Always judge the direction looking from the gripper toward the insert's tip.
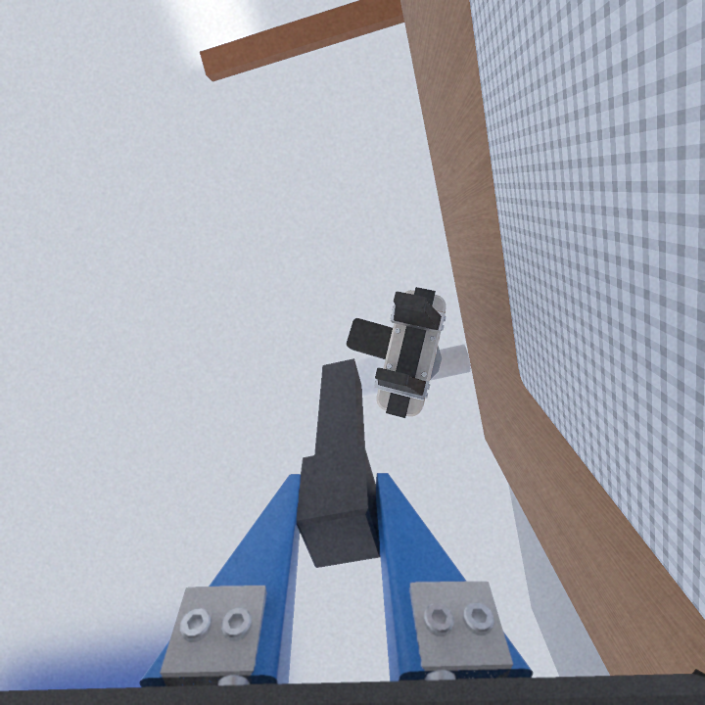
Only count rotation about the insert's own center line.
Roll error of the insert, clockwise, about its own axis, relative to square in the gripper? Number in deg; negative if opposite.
-14
